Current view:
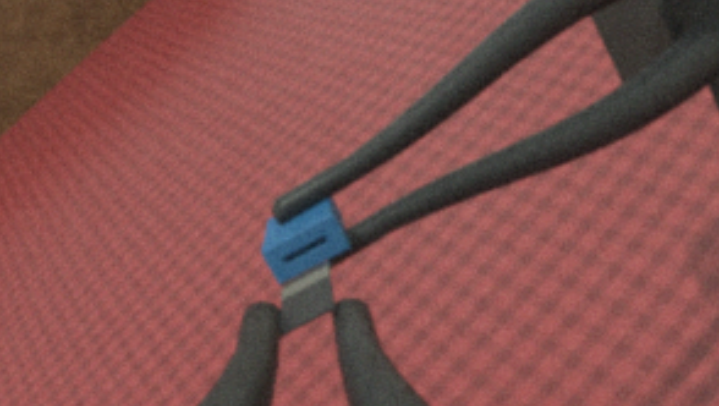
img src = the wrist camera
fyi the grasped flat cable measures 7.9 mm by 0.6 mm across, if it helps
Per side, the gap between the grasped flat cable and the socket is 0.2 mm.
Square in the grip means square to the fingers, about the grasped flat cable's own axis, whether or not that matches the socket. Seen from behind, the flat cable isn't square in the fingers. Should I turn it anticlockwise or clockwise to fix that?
clockwise
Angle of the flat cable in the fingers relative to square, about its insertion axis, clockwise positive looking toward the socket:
-27°
